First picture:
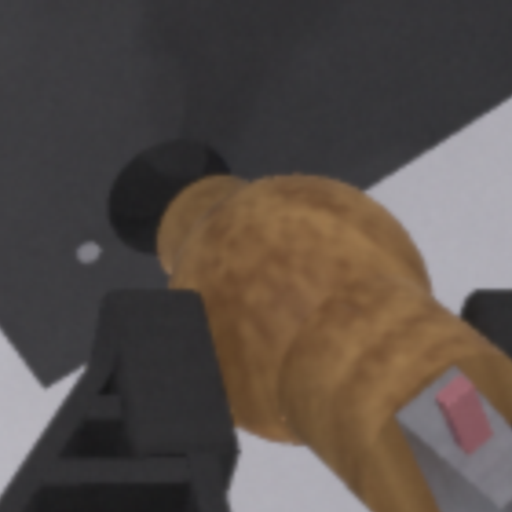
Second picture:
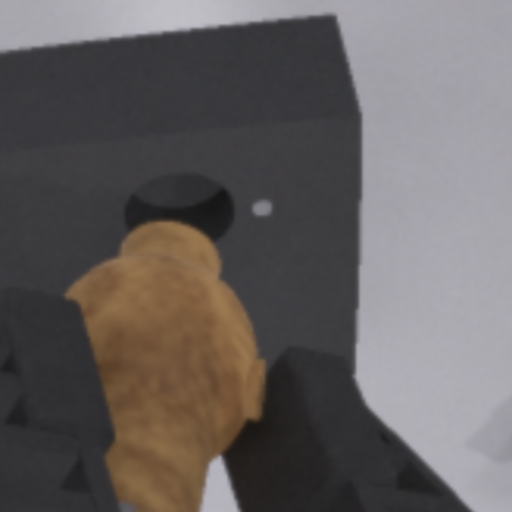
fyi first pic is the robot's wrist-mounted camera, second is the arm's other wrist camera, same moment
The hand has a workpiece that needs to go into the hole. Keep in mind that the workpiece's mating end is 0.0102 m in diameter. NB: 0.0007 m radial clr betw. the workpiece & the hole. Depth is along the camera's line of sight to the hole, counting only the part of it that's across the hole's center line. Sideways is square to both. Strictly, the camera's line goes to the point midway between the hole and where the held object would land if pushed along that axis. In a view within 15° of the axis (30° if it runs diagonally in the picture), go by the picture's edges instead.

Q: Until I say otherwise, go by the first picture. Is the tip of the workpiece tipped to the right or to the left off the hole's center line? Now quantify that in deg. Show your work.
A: Tip at (207, 228)
30 mm back along its center line: (417, 414)
If it were straight, that would be at (348, 450)
The difference has a component of 78.0 px to the right
At about 14.17 px/mm, that's 78.0 / 14.17 = 5.5 mm
Its rear end leans asin(5.5 / 30) = 11° that way, so its tip points to the left
So: Left, 11°

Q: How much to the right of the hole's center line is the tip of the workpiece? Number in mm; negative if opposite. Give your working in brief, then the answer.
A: Tip at (207, 228), hole at (170, 198)
Gap along the axis ≈ 6.0 mm
Pushed straight in, it lands at (184, 192)
Its miss has a component of 14.2 px to the right
Scale that way ≈ 11.38 px/mm
Offset = 14.2 / 11.38 = 1.2 mm
So: +1.2

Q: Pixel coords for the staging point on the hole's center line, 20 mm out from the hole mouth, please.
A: (252, 327)

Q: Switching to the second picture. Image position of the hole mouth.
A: (179, 213)

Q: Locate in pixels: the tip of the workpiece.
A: (170, 256)

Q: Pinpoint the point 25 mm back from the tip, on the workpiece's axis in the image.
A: (128, 459)

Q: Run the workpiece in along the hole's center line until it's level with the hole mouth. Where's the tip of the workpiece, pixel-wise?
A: (167, 213)

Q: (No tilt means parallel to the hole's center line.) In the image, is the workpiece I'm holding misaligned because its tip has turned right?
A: Yes
